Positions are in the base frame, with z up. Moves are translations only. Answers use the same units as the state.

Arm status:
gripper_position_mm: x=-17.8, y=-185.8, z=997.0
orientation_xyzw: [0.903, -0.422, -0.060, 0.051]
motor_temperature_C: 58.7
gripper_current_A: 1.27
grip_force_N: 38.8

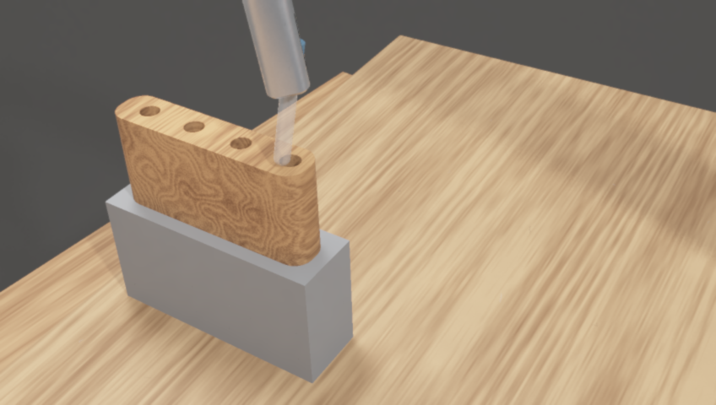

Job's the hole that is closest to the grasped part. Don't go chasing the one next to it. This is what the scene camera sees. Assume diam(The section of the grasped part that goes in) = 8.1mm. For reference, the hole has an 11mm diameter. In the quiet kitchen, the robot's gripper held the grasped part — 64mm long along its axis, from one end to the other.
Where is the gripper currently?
x=-17.8, y=-185.8, z=997.0
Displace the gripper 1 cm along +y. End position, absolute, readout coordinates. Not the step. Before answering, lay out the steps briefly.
Now at x=-17.8, y=-185.8, z=997.0
Move by x=0.0, y=10.0, z=0.0
x: -17.8 + 0.0 = -17.8
y: -185.8 + 10.0 = -175.8
z: 997.0 + 0.0 = 997.0
Answer: x=-17.8, y=-175.8, z=997.0
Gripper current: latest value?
1.27 A
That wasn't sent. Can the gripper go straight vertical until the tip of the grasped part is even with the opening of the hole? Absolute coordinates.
x=-17.8, y=-185.8, z=995.6
